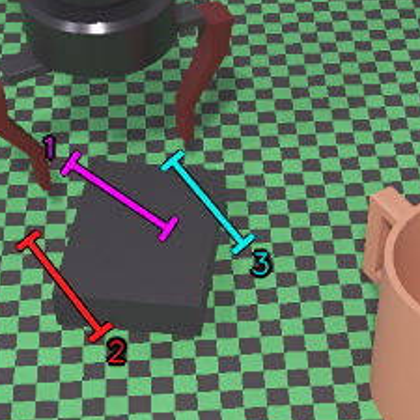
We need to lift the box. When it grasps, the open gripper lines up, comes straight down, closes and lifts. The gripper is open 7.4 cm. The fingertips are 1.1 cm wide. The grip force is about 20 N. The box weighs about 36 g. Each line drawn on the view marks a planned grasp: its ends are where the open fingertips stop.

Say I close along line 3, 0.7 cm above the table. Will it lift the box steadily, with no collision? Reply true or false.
false
